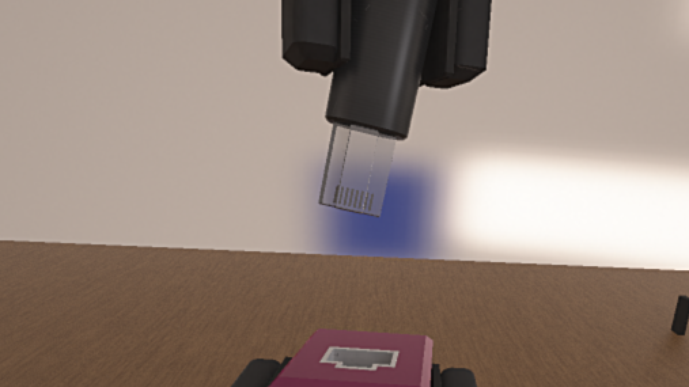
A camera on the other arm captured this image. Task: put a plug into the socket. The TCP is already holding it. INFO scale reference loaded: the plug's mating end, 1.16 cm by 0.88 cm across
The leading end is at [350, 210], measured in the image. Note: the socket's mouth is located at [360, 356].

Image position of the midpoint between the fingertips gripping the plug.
[383, 75]

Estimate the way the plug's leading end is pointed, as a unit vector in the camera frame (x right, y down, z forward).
[-0.22, 0.96, 0.18]

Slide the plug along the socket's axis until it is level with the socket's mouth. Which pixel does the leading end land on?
[346, 349]

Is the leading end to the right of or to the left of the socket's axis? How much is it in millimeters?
left, 2.8 mm

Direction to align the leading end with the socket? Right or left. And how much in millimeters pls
right, 2.8 mm

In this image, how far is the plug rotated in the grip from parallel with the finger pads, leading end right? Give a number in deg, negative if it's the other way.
-10

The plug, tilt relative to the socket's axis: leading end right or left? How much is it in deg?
left, 10 degrees

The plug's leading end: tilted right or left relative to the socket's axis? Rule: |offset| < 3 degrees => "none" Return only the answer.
left

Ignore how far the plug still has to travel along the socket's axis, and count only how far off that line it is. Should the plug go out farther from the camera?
No

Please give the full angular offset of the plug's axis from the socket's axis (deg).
10 degrees
